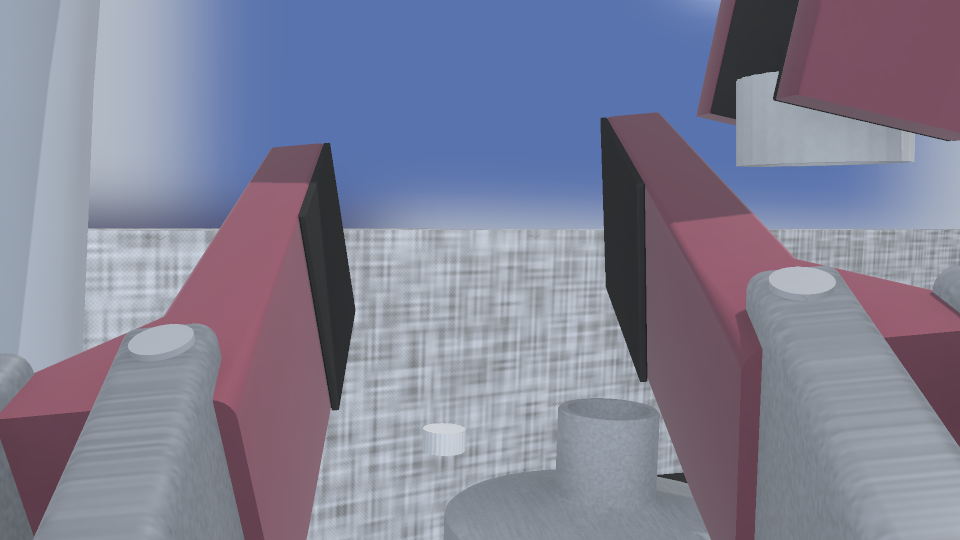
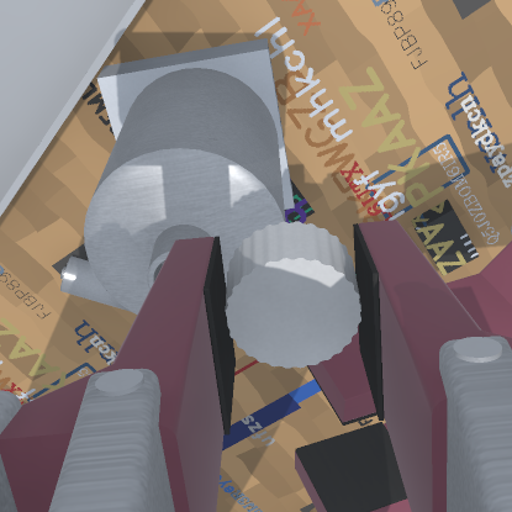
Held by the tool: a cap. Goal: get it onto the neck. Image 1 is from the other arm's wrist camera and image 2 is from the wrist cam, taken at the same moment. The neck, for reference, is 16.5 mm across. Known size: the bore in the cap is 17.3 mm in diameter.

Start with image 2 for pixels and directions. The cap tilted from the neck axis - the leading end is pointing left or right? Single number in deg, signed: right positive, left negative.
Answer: +0.2

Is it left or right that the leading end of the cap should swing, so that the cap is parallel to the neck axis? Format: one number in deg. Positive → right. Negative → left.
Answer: -0.2

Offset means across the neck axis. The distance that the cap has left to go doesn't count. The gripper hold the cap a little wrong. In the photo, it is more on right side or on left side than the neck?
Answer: Right side

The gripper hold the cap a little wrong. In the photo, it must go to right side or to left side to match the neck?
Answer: Left side

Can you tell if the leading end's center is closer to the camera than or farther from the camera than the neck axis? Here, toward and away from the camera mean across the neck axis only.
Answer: Closer

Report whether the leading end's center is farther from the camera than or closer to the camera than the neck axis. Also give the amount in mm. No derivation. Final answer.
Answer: Closer, 26 mm

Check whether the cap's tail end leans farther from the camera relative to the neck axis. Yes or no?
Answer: Yes

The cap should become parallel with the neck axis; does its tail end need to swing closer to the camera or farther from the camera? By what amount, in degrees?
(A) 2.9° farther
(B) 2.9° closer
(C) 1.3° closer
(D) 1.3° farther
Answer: B
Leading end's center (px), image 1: [822, 164]
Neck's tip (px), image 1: [608, 408]
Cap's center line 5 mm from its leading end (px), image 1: [823, 126]
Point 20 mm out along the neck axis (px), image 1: [614, 286]
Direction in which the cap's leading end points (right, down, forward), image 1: [0.02, 1.00, 0.08]
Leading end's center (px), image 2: [291, 277]
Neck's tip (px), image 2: [181, 281]
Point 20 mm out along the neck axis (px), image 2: [174, 327]
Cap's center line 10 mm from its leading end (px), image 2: [293, 310]
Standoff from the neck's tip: 40 mm
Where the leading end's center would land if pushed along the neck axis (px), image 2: [282, 187]
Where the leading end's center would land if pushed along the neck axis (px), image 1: [805, 453]
